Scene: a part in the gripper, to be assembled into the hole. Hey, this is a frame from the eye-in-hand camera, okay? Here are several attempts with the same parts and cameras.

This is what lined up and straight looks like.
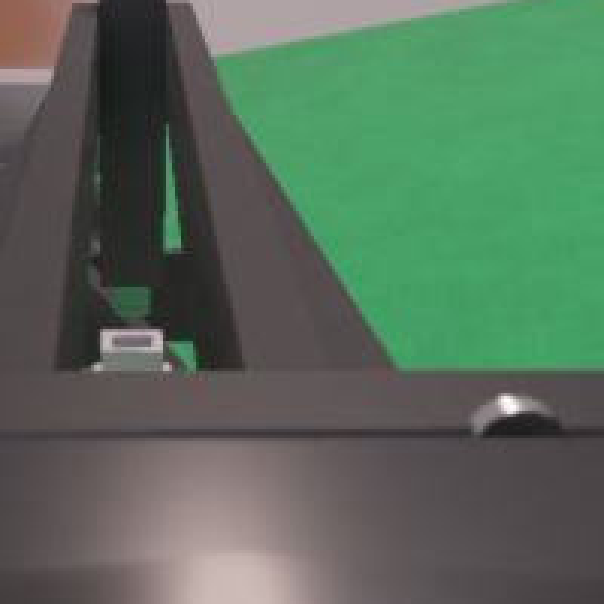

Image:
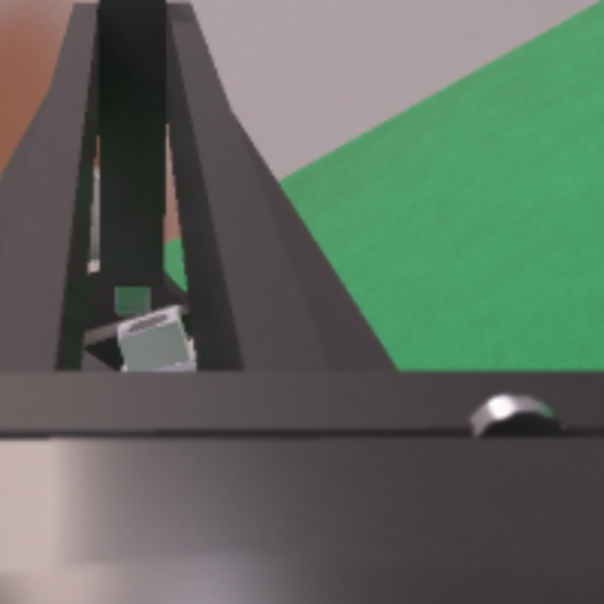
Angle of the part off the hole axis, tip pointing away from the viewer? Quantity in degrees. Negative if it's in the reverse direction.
11
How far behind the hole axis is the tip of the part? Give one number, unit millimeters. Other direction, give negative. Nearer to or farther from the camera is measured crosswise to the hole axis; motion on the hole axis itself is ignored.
1
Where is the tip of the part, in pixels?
(132,311)

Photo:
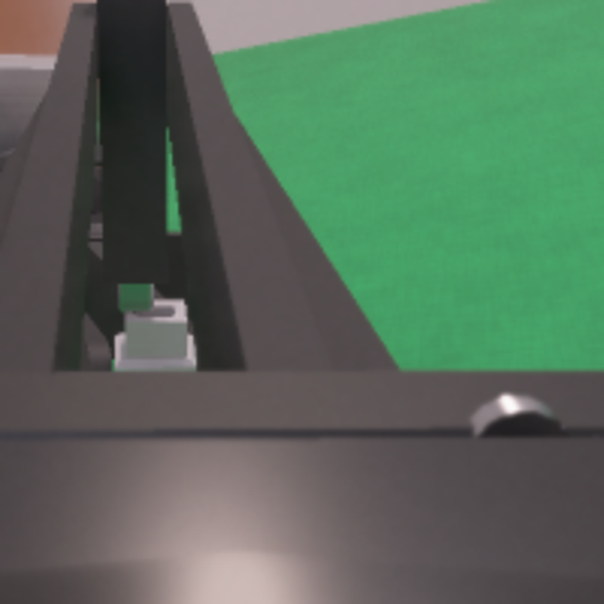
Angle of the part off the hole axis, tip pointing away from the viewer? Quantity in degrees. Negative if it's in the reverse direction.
2
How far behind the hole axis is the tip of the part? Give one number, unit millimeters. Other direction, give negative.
0
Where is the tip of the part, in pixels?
(136,308)

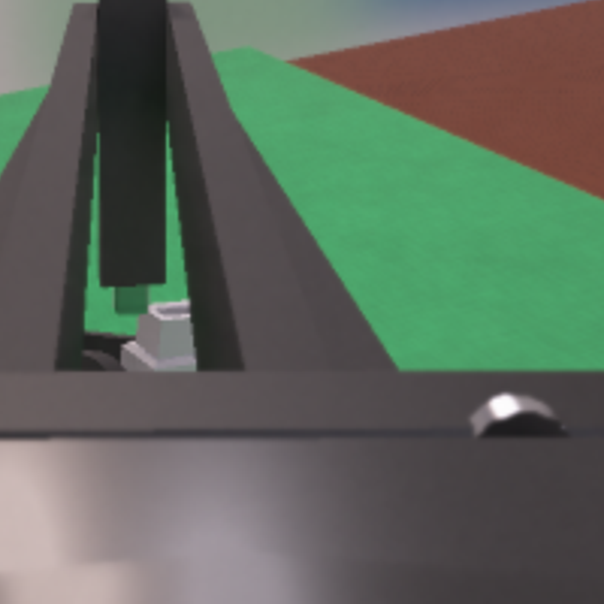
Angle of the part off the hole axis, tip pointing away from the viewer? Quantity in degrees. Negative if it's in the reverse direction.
8
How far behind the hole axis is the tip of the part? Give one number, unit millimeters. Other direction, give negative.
-5
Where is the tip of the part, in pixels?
(131,311)

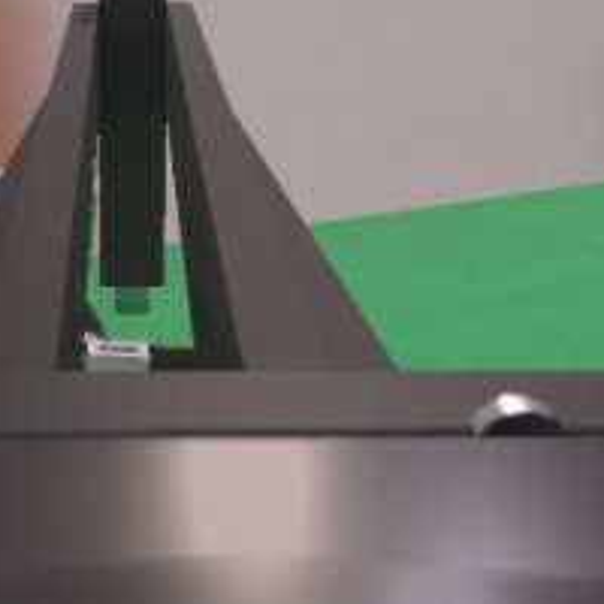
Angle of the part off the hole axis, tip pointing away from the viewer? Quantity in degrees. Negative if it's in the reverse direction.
10
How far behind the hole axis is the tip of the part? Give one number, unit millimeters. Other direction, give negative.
-2
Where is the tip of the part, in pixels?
(132,311)

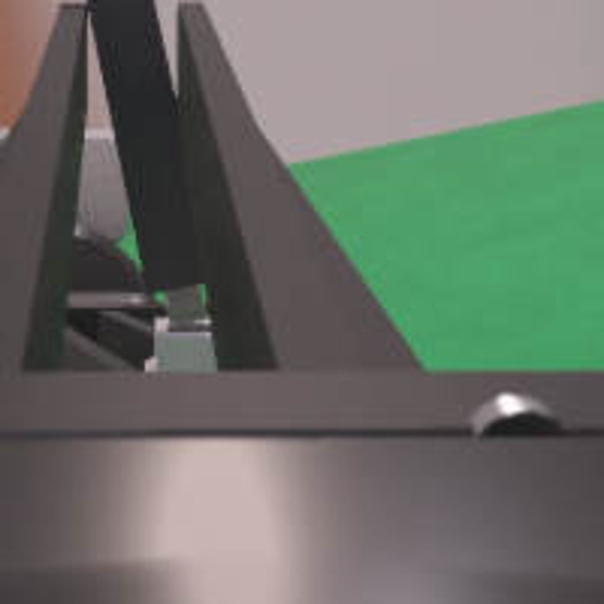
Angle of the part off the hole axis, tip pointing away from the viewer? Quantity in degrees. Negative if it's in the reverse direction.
-12
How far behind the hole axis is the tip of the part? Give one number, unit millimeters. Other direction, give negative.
0
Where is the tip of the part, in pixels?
(189,322)

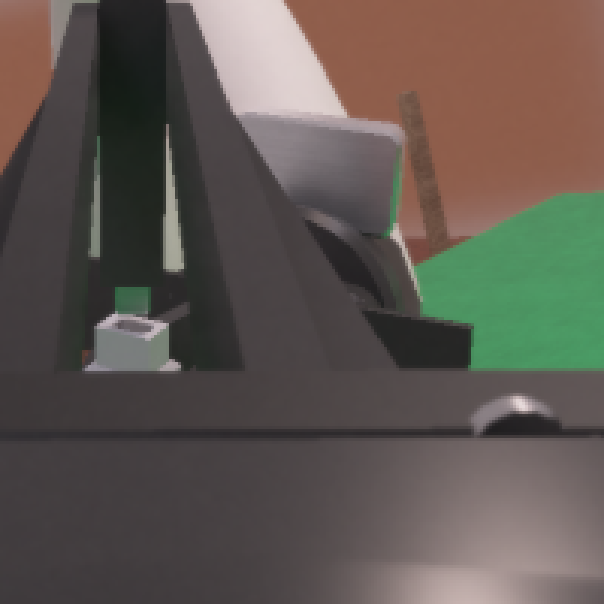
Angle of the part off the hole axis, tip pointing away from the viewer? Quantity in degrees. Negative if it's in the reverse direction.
5
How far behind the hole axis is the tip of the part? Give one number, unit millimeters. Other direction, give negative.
0
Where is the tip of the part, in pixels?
(132,311)

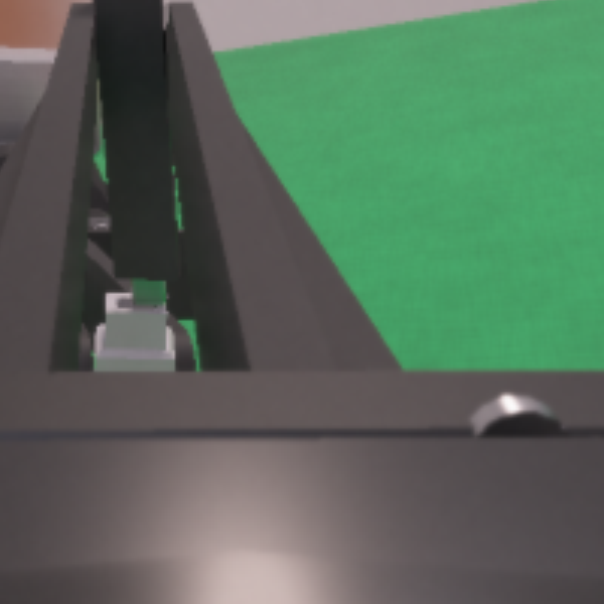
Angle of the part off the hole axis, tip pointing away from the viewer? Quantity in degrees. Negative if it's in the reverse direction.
5
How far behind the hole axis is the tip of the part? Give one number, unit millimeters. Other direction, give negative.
-1
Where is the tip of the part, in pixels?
(149,302)
